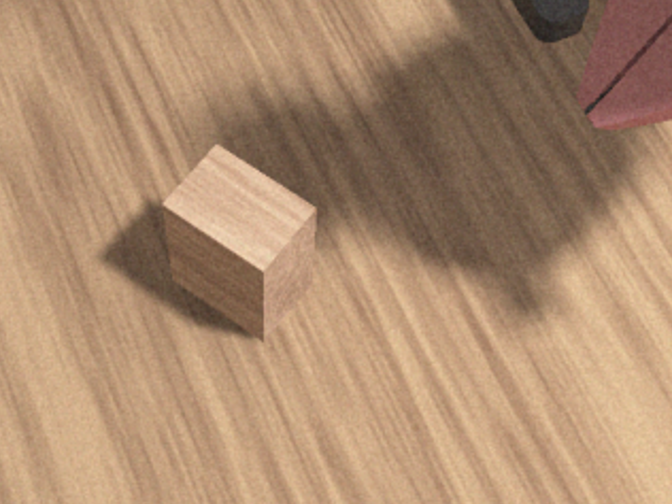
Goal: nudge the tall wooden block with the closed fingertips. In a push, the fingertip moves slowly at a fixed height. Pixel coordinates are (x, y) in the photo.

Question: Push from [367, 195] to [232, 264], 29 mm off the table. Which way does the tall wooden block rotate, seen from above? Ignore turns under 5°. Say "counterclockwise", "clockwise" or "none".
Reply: clockwise
